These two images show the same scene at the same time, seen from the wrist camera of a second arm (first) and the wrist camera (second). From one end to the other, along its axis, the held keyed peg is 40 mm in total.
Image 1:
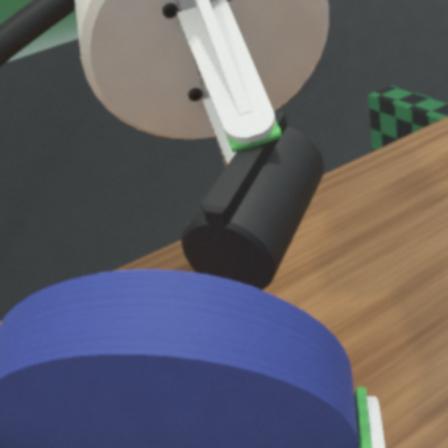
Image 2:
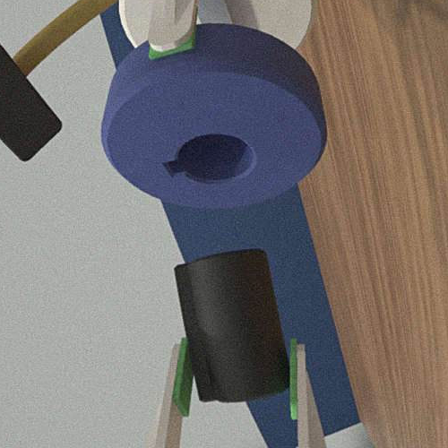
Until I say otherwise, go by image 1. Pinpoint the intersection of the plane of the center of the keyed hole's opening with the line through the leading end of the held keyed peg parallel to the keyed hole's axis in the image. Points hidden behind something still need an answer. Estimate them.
(220, 377)
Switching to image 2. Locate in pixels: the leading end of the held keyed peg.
(226, 256)
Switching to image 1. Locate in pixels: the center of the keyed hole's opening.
(192, 374)
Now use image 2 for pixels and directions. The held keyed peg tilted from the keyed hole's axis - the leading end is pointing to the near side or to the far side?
near side
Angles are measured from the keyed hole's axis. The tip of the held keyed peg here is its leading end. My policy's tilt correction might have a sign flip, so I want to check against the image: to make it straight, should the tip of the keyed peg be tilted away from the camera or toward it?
The tip should be tilted away from the camera.
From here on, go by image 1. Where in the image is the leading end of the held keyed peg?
(225, 260)
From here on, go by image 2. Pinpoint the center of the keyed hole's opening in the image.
(215, 160)
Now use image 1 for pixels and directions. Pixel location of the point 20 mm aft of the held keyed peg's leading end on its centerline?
(257, 205)
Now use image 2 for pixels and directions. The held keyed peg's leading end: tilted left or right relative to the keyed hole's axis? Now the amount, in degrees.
9° left
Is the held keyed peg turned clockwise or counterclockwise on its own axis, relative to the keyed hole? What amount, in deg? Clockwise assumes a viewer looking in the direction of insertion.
10° clockwise
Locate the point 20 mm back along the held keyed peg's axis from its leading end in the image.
(239, 325)
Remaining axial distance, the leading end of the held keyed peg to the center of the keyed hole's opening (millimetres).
30.5 mm
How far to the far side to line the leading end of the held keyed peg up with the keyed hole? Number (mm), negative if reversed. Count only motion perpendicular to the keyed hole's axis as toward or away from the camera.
-4.7
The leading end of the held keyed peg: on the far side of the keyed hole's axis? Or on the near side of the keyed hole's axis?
far side
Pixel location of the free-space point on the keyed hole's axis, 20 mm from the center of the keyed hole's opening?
(215, 216)
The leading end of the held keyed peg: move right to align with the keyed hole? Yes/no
no
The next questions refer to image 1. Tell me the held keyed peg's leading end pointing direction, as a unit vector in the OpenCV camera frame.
[-0.35, 0.59, -0.73]
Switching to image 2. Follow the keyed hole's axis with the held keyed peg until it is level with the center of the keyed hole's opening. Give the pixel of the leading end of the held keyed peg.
(224, 169)
